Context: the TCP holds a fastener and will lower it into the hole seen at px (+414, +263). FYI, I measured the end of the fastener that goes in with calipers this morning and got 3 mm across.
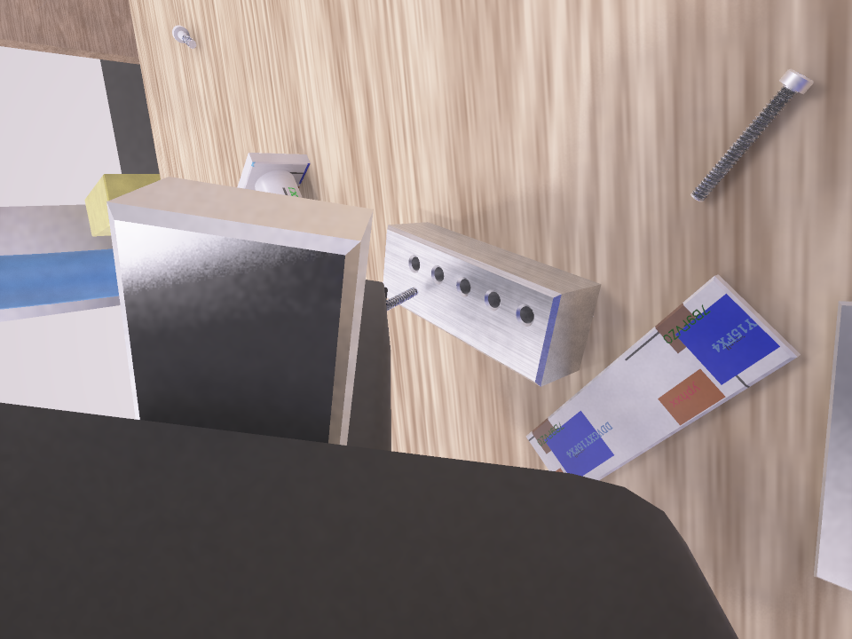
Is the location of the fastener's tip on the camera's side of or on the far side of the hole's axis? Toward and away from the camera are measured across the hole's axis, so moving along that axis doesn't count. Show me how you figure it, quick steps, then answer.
Leading end at (415, 290), hole at (414, 263)
Gap along the axis ≈ 2.3 mm
Pushed straight in, it lands at (421, 289)
Its miss has a component of 3.0 px towards the camera
Scale that way ≈ 2.04 px/mm
Offset = 3.0 / 2.04 = 1.5 mm
=> camera's side

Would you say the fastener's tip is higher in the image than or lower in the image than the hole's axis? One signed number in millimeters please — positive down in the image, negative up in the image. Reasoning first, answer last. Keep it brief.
Leading end at (415, 290), hole at (414, 263)
Gap along the axis ≈ 2.3 mm
Pushed straight in, it lands at (421, 289)
Its miss has a component of 26.7 px down in the image
Scale that way ≈ 3.31 px/mm
Offset = 26.7 / 3.31 = 8.1 mm
=> 8.1
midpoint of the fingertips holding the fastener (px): (370, 308)
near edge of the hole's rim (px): (418, 263)
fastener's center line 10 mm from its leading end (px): (389, 304)
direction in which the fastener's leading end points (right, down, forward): [0.72, -0.40, 0.56]
